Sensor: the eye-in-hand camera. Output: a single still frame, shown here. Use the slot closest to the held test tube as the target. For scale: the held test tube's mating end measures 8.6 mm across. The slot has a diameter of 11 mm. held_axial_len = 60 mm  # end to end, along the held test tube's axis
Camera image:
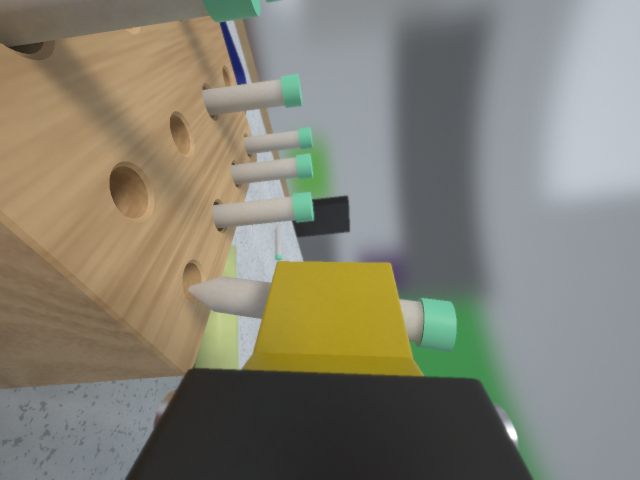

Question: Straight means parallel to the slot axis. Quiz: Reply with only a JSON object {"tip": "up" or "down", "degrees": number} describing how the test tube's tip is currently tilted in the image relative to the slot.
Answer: {"tip": "up", "degrees": 12}
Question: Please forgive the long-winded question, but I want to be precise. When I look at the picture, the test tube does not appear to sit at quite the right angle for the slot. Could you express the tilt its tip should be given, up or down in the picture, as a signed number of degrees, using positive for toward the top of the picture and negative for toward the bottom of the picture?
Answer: -12°
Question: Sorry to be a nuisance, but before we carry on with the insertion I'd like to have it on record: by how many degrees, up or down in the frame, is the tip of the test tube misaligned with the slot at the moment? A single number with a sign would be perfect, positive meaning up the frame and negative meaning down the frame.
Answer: +12°
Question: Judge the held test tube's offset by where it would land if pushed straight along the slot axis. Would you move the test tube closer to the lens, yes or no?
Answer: No
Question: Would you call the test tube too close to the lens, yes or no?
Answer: Yes
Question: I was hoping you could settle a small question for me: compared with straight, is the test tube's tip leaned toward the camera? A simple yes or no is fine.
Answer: No
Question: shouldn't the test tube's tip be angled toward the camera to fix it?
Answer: yes
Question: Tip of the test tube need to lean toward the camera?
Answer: Yes
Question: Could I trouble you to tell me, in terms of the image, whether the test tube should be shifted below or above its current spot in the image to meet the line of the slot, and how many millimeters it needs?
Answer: Above, 2.1 mm
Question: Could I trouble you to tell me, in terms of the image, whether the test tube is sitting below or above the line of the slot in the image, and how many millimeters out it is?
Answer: Below, 2.1 mm
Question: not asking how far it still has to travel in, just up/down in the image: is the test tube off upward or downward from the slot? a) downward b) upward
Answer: a
